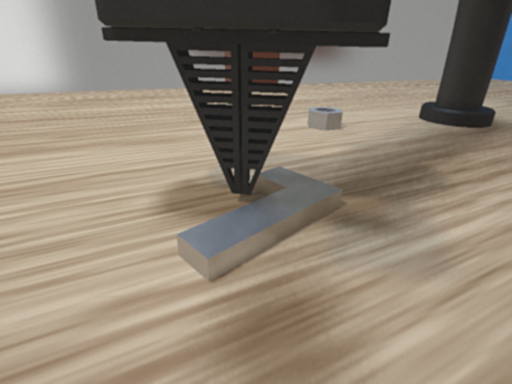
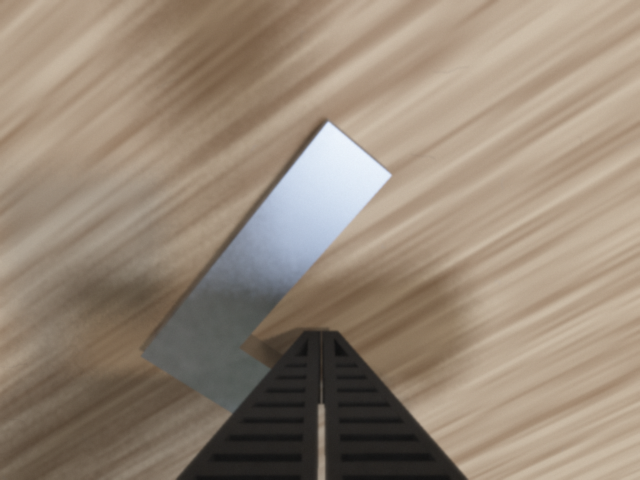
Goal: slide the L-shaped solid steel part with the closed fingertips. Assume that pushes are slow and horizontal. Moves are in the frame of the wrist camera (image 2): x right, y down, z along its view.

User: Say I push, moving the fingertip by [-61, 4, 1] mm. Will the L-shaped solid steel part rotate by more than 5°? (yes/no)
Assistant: yes
